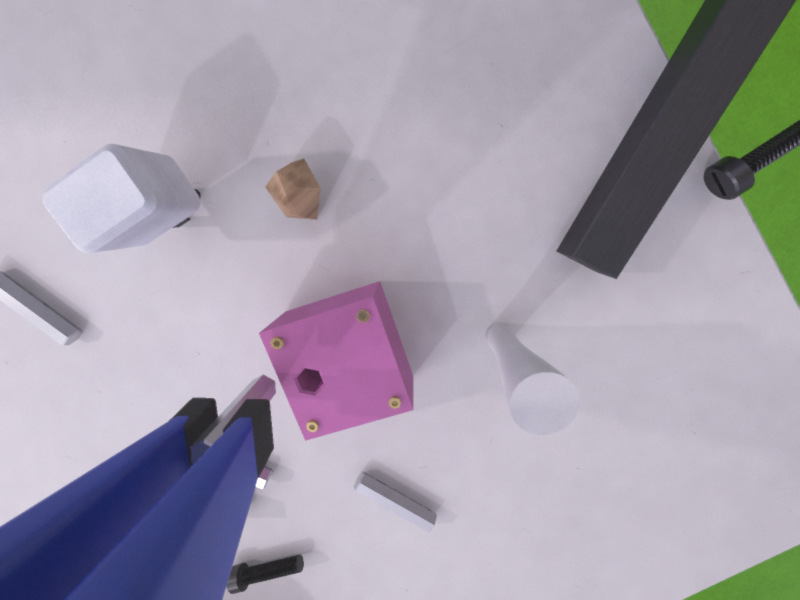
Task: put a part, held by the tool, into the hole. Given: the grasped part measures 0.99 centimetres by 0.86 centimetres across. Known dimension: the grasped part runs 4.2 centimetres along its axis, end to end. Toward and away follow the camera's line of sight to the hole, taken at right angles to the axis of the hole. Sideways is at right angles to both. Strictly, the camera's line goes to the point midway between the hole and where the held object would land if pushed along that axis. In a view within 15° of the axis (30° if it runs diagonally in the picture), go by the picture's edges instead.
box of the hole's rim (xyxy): [296, 369, 322, 393]

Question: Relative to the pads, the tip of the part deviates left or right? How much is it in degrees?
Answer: 1° right
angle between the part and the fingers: 3°
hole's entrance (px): (309, 381)

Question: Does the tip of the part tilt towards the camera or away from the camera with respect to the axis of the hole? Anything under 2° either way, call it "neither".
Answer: neither
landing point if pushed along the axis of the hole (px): (266, 383)
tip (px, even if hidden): (264, 385)

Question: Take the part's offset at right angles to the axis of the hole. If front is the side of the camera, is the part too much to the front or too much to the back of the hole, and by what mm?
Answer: Too much to the back, 10.7 mm.

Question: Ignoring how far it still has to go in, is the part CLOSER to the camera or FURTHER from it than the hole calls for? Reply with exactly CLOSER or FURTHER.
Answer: FURTHER

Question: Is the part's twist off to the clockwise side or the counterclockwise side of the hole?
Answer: clockwise

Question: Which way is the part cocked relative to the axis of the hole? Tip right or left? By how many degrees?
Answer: 0°
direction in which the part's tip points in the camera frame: [0.04, -0.23, 0.97]
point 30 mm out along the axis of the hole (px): (283, 424)

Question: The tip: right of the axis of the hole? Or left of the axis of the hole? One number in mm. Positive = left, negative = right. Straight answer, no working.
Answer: +12.5

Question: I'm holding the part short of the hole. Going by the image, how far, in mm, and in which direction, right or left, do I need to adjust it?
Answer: 12.5 mm, right
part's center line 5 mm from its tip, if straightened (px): (259, 392)
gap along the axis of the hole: 1.8 mm
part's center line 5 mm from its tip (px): (259, 392)
